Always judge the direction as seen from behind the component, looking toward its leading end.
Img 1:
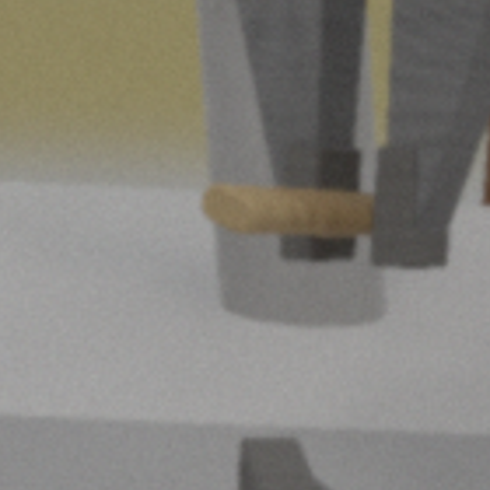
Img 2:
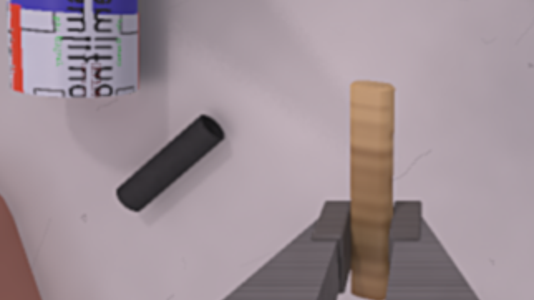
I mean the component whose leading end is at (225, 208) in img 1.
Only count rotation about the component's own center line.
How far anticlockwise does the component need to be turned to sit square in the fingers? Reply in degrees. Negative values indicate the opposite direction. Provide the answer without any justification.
-19.0
